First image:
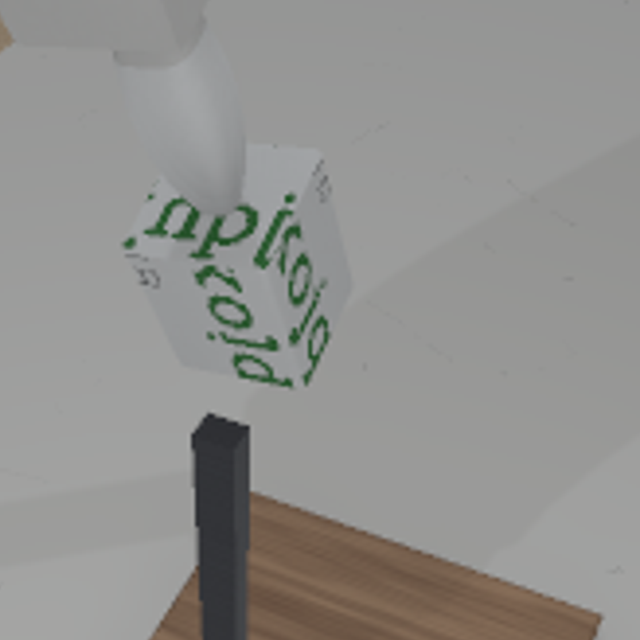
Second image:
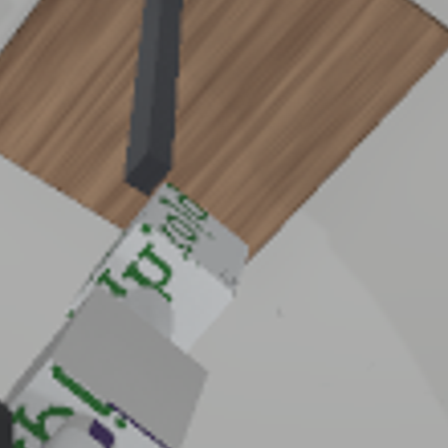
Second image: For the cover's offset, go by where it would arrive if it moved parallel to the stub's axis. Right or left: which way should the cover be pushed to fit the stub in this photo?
It should be pushed to the left.
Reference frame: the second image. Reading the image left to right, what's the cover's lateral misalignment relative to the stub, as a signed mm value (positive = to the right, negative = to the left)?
+4.1 mm
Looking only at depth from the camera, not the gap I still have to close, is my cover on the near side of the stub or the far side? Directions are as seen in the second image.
It's on the far side.
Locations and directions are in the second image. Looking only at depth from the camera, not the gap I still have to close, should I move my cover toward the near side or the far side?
Toward the near side.
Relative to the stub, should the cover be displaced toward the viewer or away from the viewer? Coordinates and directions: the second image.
Toward the viewer
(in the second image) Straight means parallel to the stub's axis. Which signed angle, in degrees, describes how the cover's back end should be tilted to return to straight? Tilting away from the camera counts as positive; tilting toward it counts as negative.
+17°
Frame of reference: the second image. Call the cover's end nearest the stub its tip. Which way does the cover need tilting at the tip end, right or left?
Left
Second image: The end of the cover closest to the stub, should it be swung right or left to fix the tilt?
It should be swung left.
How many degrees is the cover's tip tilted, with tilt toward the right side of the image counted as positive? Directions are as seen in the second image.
8°
